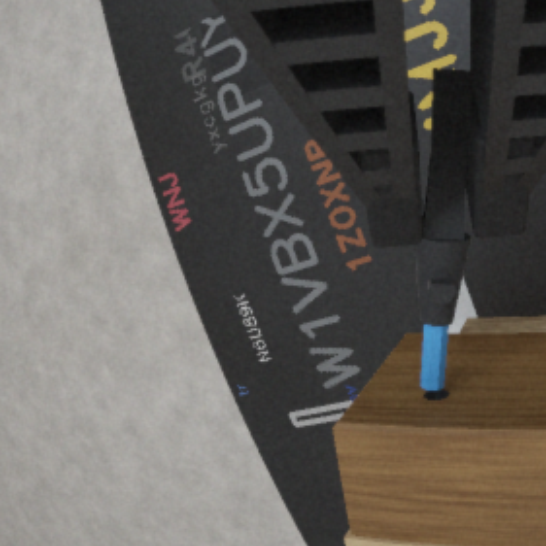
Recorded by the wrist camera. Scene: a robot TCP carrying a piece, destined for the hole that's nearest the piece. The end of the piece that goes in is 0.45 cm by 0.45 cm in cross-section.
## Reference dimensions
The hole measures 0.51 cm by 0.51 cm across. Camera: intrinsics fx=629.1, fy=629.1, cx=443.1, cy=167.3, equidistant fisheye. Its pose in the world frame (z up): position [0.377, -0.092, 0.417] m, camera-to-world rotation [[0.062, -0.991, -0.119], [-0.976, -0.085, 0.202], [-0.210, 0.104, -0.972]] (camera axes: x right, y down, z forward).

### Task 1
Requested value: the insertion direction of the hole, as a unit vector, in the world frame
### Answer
[-0.99, -0.14, 0.00]
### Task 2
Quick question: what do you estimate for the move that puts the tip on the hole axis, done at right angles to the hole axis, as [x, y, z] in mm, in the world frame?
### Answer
[0.0, -0.2, -2.0]
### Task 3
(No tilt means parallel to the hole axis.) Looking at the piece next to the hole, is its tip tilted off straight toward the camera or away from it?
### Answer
Its tip is tilted off away from the camera.
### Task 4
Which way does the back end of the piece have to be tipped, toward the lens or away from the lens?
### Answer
Away from the lens
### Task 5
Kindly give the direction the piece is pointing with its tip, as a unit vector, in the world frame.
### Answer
[-1.00, 0.01, -0.01]
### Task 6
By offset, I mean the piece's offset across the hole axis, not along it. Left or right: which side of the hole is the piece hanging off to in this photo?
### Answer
left
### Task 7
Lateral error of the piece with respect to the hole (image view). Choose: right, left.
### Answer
Left
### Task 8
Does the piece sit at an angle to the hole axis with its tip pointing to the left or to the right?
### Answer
left
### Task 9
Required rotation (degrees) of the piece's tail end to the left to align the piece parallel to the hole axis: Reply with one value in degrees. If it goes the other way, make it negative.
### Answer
+8
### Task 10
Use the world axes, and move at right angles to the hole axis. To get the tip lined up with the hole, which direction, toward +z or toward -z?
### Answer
-z
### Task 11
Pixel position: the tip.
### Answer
(432, 385)
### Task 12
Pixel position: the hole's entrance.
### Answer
(436, 394)
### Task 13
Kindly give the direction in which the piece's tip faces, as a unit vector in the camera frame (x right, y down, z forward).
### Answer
[-0.07, 0.99, 0.13]
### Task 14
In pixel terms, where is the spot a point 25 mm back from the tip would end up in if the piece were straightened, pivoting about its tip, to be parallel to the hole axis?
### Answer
(421, 263)
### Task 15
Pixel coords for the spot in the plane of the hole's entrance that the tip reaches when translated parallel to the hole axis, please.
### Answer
(433, 399)
